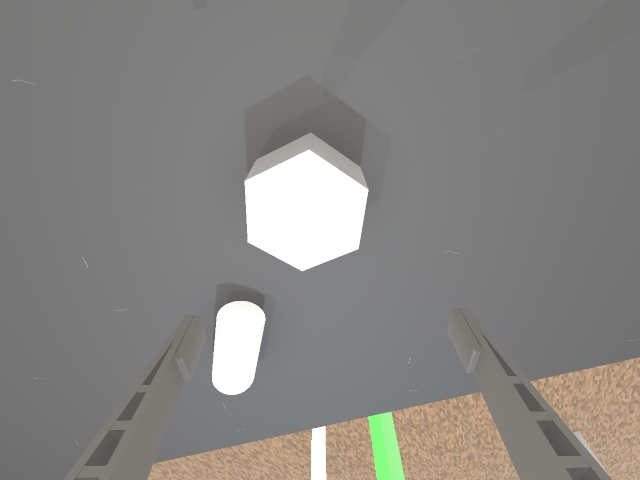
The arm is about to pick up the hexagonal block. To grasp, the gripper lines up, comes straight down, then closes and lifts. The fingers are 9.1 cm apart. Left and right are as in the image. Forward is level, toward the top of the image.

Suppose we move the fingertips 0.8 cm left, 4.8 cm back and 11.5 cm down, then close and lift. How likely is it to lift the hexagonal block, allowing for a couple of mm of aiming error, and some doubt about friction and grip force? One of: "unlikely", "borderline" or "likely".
unlikely

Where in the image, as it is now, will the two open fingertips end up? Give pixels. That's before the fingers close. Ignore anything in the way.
[252, 257] and [371, 253]

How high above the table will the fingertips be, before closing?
1.4 cm
